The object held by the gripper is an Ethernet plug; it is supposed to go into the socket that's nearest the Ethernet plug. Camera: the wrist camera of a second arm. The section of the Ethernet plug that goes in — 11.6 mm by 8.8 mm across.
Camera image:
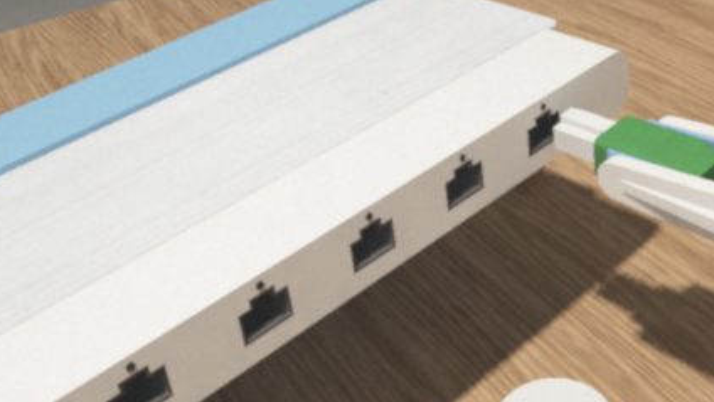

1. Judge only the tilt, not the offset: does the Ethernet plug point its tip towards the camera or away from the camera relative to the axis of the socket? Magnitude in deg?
1° towards
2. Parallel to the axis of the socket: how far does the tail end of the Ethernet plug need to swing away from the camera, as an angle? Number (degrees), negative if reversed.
-1
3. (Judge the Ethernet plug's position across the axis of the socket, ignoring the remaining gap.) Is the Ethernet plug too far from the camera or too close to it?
Too far from the camera, by 5.8 mm.
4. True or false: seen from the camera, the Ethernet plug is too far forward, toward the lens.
False
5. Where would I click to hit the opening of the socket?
(544, 133)
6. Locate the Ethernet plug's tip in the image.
(566, 128)
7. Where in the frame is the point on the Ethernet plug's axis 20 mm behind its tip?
(626, 150)
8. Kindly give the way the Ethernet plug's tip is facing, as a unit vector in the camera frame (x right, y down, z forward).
[-0.74, -0.27, 0.62]
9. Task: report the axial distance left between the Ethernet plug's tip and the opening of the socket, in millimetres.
2.4
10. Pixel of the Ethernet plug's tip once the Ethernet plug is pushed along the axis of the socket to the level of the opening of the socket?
(559, 125)
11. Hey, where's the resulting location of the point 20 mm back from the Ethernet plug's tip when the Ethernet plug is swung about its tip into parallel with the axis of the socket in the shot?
(625, 150)
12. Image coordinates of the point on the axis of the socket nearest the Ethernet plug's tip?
(550, 136)
